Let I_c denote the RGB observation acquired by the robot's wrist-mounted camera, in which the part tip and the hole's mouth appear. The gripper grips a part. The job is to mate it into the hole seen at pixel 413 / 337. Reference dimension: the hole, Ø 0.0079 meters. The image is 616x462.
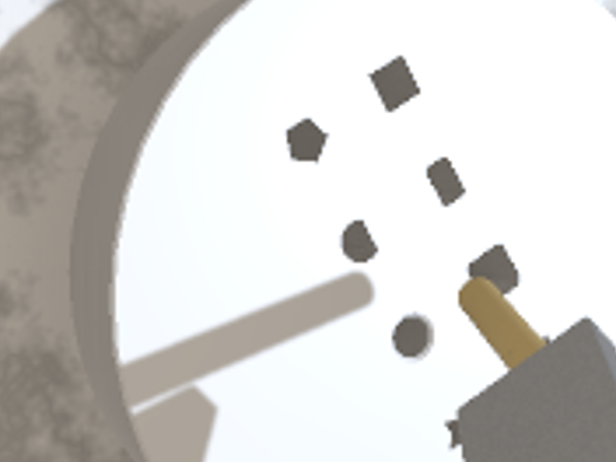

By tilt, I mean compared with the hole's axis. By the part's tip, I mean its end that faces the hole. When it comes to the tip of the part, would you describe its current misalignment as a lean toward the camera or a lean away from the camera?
Away
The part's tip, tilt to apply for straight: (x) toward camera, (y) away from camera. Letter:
x
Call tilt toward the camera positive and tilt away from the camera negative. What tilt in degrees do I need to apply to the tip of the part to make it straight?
+6°
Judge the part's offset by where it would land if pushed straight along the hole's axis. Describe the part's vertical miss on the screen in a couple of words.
Too far up
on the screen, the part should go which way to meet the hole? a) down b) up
a
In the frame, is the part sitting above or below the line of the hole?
Above
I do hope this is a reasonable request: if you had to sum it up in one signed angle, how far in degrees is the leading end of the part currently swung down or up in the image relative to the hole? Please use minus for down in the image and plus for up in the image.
+19°
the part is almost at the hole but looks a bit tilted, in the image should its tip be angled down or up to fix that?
its tip should be angled down.
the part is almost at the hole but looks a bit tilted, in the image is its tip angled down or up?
its tip is angled up.
